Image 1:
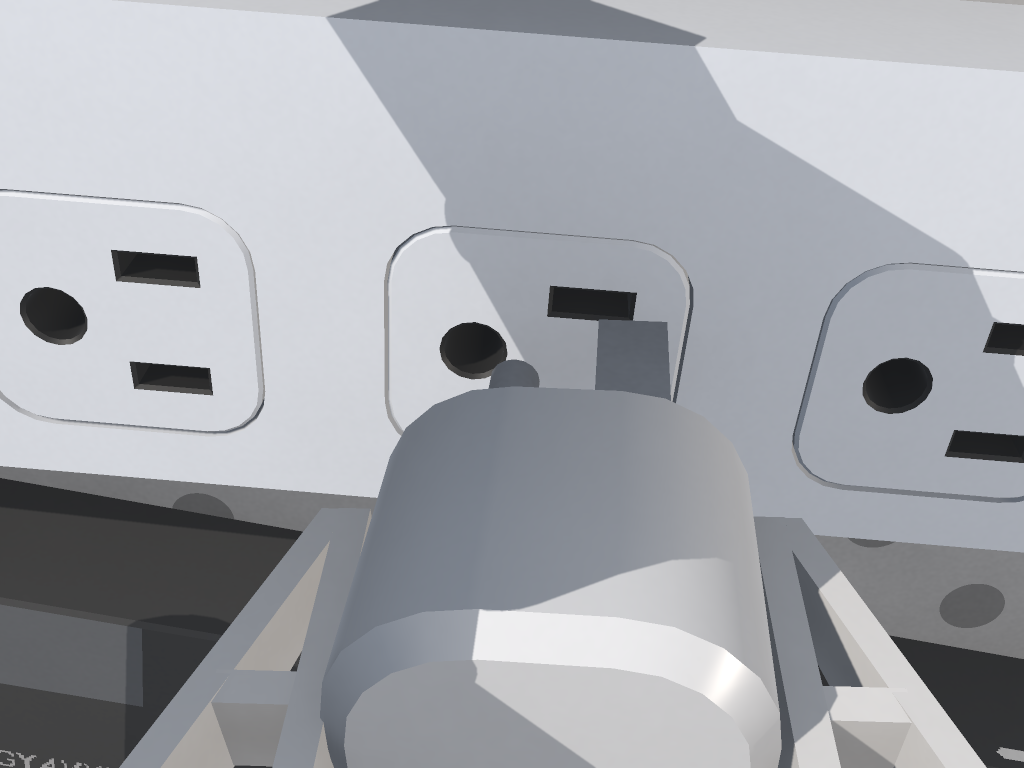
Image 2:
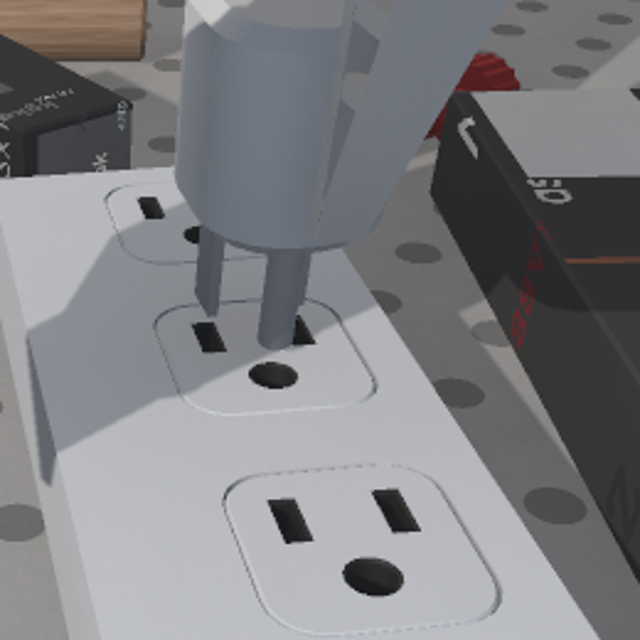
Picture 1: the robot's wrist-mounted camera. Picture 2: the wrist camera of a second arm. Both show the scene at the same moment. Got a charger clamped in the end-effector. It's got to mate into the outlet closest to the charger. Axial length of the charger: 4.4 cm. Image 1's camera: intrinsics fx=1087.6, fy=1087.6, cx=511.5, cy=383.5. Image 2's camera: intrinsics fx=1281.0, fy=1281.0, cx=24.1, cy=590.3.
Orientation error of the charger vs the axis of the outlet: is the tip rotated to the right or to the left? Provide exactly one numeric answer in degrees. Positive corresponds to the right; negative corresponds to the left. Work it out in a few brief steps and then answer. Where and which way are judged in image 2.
Tip at [260, 320]
30 mm back along its center line: [287, 109]
If it were straight, that would be at [285, 105]
The difference has a component of 2.5 px to the right
At about 8.2 px/mm, that's 2.5 / 8.2 = 0.3 mm
Its tail end leans asin(0.3 / 30) = 1° that way, so its tip points to the left
So: -1
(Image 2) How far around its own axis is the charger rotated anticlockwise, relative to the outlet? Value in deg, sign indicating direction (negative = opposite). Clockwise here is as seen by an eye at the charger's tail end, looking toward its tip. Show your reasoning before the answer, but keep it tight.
Across its tip, its midline runs from [211, 326] to [308, 314]
Matched to the outlet, that would run from [210, 324] to [309, 316]
So it's rolled about 4° anticlockwise
So: 4
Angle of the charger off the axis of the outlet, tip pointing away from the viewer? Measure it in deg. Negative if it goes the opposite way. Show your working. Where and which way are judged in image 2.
If it were straight, the charger would be seen about 60° from end-on
It's seen about 58° from end-on
Its tail end leans 60 - 58 = 2° toward the viewer, so its tip points away from the viewer
So: 2
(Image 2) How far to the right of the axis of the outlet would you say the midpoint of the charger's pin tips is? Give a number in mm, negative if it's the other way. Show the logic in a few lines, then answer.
Tip at [260, 320], outlet at [262, 352]
Gap along the axis ≈ 2.6 mm
Pushed straight in, it lands at [258, 336]
Its miss has a component of 5.5 px to the left
Scale that way ≈ 7.26 px/mm
Offset = 5.5 / 7.26 = 0.8 mm
So: -0.8
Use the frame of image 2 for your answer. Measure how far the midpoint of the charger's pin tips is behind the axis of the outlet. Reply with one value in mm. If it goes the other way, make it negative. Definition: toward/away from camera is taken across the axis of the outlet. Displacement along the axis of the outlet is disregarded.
4.3
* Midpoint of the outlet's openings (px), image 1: [533, 356]
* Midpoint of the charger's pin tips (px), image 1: [576, 379]
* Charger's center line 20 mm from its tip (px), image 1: [565, 516]
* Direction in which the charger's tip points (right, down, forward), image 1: [0.09, -0.56, 0.82]
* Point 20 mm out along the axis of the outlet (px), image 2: [278, 216]
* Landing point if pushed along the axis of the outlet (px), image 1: [576, 365]
